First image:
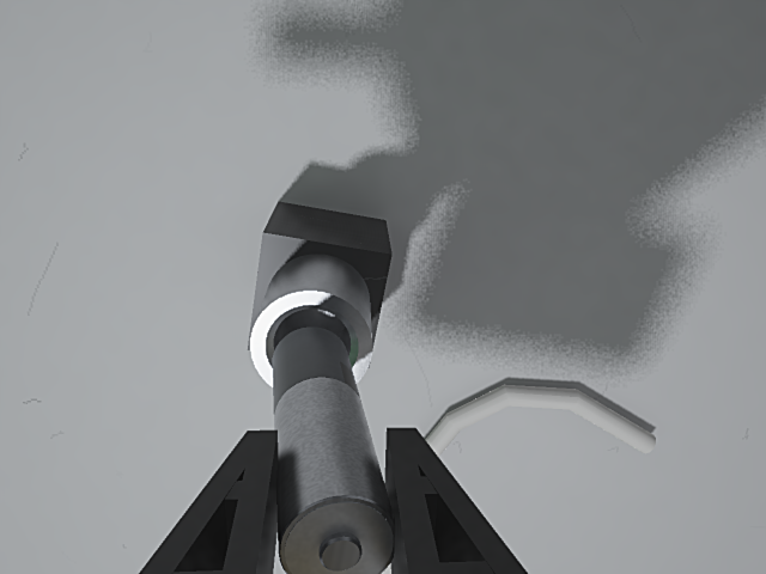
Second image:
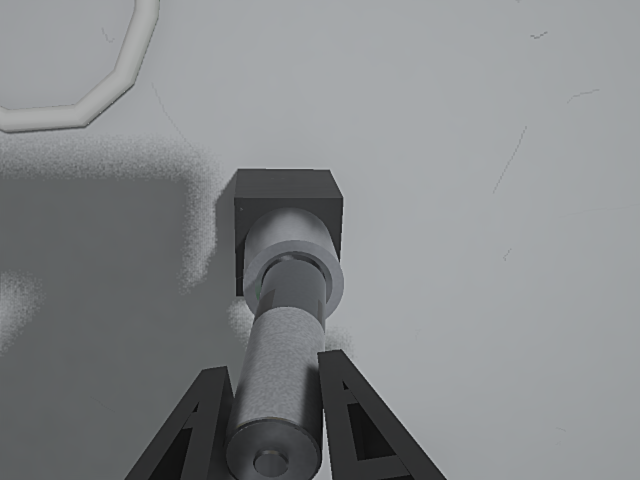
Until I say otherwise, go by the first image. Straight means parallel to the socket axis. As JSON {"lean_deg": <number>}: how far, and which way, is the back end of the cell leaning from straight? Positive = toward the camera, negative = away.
{"lean_deg": 2}

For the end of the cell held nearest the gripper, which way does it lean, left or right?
right

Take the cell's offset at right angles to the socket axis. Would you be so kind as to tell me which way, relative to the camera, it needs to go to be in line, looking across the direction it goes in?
Toward the camera
